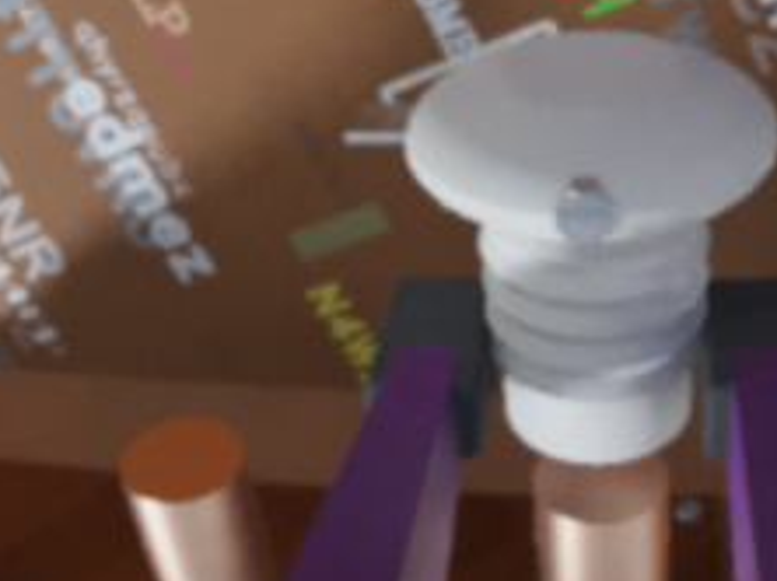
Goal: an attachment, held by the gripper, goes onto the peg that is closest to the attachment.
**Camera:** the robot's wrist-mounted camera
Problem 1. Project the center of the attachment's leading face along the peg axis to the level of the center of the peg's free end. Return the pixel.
(601, 477)
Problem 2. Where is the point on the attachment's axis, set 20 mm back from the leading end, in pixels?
(595, 254)
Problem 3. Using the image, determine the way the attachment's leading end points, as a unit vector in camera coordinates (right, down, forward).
[0.00, 0.90, 0.44]
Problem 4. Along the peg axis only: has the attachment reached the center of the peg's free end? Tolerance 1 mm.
No
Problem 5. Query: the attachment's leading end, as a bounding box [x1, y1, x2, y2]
[508, 348, 689, 464]
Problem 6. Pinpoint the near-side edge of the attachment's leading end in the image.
(600, 464)
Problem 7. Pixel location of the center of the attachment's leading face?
(599, 403)
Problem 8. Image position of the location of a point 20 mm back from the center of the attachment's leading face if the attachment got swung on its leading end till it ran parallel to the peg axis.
(595, 254)
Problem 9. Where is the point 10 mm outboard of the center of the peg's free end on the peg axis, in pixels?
(599, 413)
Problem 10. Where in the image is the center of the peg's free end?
(601, 477)
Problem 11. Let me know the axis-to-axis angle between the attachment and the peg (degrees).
0
